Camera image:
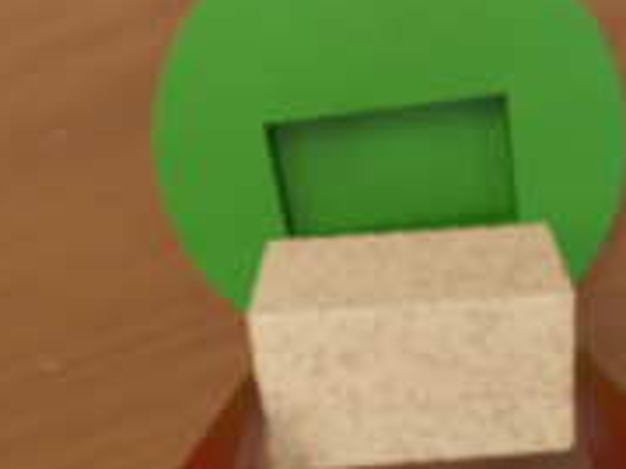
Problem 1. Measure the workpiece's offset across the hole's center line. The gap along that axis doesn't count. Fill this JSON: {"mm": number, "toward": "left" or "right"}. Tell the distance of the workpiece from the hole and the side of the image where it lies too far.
{"mm": 2, "toward": "right"}
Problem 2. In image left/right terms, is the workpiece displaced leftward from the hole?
No
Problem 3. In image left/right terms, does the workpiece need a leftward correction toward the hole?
Yes
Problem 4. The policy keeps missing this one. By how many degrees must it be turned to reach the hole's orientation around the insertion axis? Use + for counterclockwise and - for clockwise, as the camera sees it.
4.2°
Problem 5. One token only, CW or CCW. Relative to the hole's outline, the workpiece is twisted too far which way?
CW
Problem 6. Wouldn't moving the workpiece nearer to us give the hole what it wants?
Yes
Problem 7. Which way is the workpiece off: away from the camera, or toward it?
away
